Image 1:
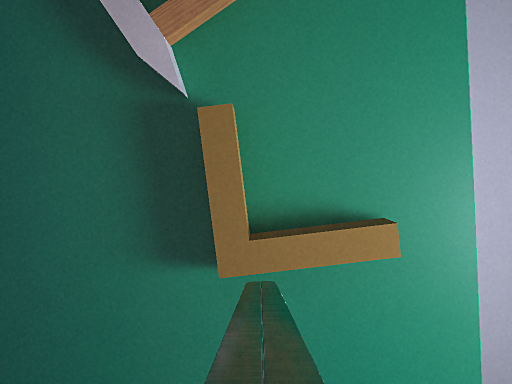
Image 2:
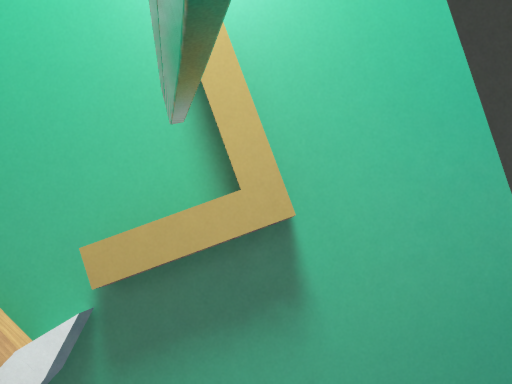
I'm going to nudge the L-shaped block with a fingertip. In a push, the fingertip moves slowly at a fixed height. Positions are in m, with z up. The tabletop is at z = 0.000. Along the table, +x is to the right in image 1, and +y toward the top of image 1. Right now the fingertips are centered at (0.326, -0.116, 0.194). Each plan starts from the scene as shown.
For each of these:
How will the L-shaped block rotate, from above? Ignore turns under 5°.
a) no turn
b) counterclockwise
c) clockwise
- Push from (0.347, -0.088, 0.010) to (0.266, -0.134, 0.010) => b
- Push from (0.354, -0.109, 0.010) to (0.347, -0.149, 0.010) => c
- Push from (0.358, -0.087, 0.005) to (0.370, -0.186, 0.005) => c
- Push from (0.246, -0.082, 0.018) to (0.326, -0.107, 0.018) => a
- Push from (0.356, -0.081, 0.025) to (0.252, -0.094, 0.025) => b
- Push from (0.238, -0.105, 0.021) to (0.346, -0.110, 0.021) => a
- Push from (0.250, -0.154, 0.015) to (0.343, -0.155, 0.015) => b
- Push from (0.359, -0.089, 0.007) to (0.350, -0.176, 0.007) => c
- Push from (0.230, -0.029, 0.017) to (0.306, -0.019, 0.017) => c
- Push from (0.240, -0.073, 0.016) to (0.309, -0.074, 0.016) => c
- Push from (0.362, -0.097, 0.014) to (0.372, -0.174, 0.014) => c
